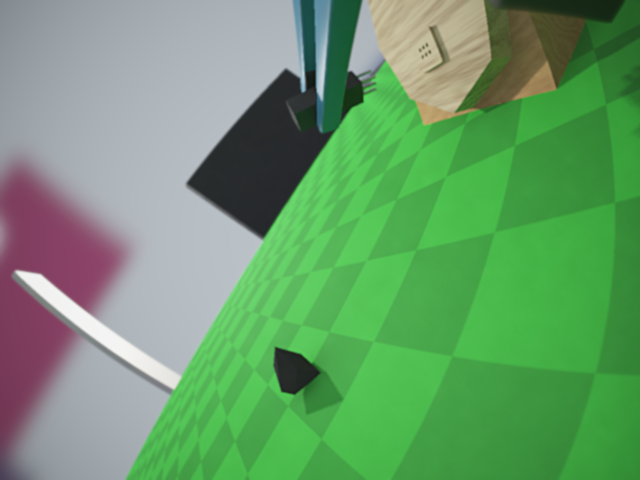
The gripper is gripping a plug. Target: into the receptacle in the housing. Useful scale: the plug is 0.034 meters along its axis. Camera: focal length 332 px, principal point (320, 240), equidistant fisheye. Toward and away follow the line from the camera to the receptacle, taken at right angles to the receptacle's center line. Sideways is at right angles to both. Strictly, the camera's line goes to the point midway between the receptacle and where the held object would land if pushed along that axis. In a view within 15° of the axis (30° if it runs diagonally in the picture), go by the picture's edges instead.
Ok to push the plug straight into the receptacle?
No. Swing the plug's back end 9 degrees up in the image and 3 degrees towards the camera, pivoting on its leading end. Turn it 33 degrees clockwise, as seen from its back end. Shift the plug 7.4 mm up in the image and 10.0 mm away from the camera. Then push it straight in.
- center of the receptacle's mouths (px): (424, 51)
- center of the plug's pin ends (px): (373, 79)
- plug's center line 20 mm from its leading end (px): (327, 100)
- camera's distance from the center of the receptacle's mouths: 15.7 cm
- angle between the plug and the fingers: 101 degrees
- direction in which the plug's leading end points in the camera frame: [0.89, -0.46, -0.02]
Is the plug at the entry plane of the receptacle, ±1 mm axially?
no
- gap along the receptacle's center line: 32.2 mm
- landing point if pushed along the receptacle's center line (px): (441, 65)
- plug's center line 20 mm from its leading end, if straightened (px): (325, 93)
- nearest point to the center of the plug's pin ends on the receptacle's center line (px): (359, 64)
